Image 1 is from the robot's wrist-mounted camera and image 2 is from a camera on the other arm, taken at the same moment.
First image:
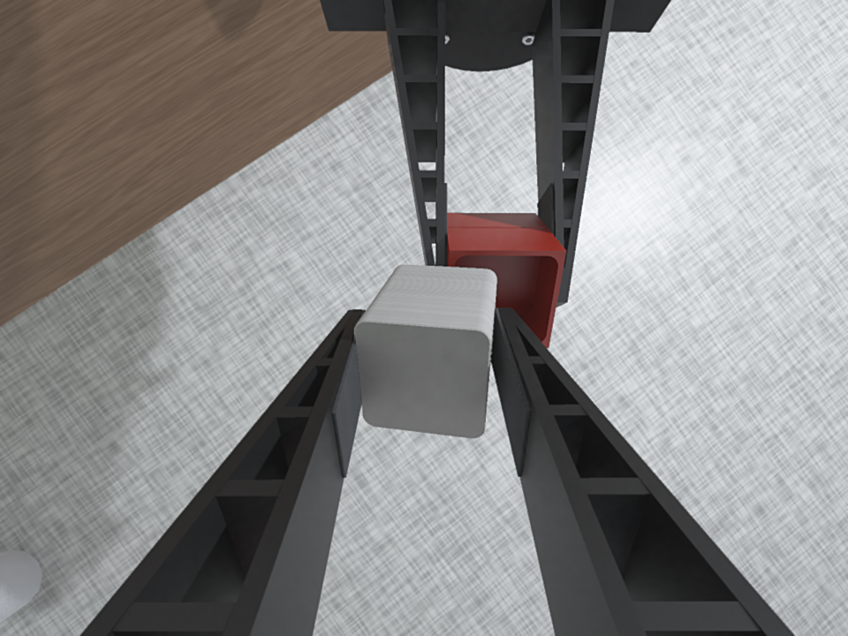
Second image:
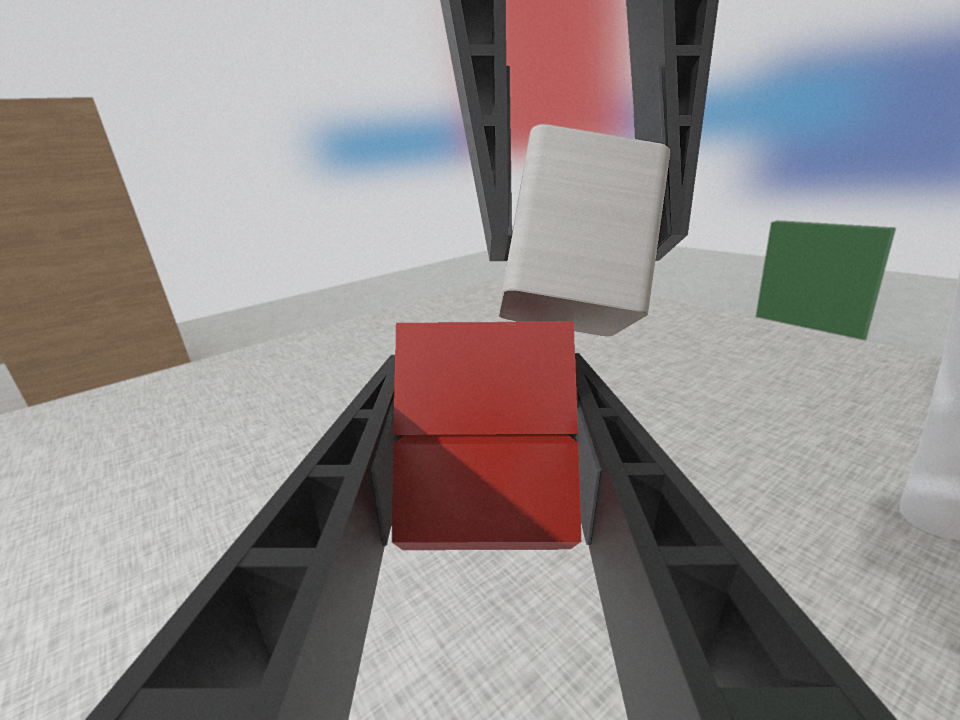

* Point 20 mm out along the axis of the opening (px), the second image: x=484, y=251
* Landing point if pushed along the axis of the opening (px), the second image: x=565, y=339
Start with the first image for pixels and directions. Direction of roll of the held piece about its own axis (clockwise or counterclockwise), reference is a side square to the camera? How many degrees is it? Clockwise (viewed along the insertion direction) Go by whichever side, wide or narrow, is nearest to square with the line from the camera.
Counterclockwise, 16°
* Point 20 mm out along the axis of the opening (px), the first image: x=514, y=337
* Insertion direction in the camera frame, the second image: [0.01, 0.99, -0.15]
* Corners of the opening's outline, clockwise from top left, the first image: x=454, y=255, x=560, y=255, x=544, y=344, x=450, y=344
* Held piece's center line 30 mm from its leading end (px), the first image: x=425, y=371
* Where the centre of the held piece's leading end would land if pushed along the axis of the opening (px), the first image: x=443, y=304
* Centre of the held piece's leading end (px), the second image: x=564, y=316
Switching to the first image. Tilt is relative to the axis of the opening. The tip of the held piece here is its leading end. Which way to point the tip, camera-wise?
Toward the camera.
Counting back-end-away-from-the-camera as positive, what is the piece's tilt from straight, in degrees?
-4 degrees
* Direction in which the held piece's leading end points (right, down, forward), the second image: [-0.17, 0.98, -0.11]
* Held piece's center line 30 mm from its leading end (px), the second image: x=584, y=189
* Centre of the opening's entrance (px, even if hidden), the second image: x=484, y=339
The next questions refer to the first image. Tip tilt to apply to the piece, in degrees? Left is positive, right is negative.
+9°
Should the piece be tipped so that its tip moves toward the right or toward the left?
Its tip should move toward the left.
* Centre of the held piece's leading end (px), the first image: x=444, y=313
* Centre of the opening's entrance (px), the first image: x=502, y=302
